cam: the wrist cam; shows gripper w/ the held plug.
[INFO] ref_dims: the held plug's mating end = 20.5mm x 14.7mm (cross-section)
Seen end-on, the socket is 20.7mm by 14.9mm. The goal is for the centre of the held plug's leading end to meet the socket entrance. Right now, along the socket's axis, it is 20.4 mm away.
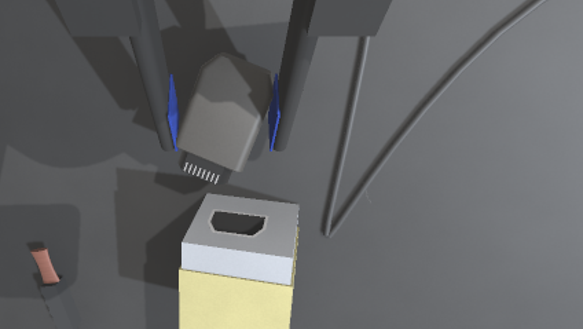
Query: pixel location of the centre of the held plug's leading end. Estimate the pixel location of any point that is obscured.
(203, 172)
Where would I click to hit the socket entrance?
(236, 223)
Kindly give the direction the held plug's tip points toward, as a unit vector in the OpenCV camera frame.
[-0.35, 0.89, 0.27]
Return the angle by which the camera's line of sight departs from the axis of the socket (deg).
59
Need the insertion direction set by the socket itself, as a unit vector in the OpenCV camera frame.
[-0.03, 0.94, 0.35]
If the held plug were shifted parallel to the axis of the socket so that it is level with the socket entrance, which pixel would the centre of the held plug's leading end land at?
(202, 218)
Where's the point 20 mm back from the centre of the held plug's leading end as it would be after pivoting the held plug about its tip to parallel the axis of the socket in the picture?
(203, 122)
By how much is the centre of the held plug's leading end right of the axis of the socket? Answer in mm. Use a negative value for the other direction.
-13.7
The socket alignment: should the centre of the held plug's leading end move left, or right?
right
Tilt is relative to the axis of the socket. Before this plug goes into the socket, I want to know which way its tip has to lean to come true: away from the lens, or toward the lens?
Away from the lens
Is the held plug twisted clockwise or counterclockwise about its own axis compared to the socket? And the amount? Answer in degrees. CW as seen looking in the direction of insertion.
2° counterclockwise
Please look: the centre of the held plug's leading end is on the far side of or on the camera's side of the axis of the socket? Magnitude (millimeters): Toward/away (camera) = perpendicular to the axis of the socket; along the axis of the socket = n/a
2.7 mm to the far side
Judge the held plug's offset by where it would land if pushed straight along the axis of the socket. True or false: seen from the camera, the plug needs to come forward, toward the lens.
True
